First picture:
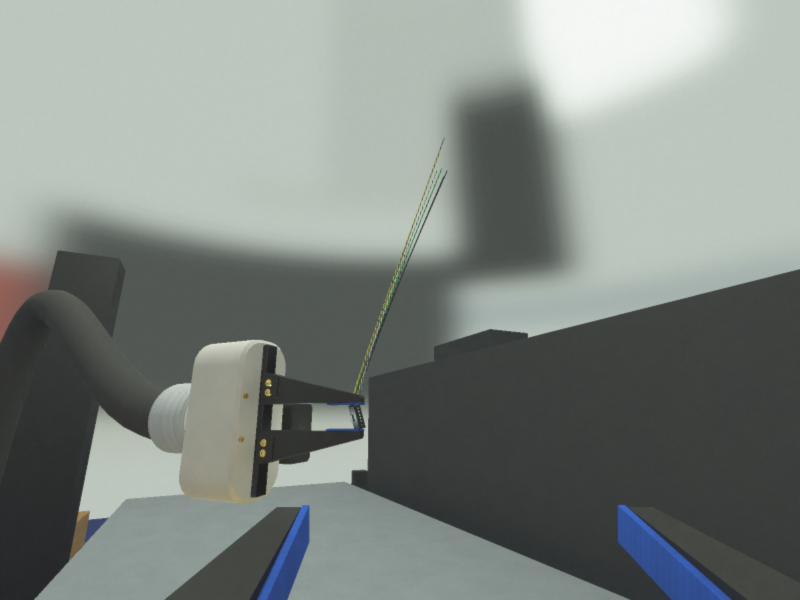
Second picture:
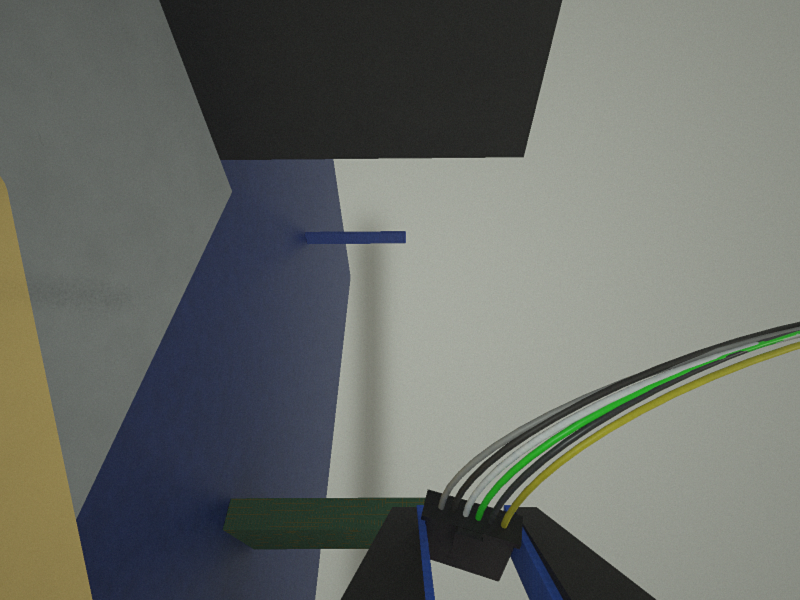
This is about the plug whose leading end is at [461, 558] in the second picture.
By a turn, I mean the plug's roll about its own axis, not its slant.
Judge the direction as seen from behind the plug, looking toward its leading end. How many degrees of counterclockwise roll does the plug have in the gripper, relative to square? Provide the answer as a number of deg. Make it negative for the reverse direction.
-17
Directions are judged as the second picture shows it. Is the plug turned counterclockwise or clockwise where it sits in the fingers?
clockwise
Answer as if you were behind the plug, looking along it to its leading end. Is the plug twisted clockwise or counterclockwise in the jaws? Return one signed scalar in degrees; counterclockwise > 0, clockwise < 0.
-17
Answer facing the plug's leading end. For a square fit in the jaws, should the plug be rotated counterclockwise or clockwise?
clockwise
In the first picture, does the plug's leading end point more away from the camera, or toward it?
toward
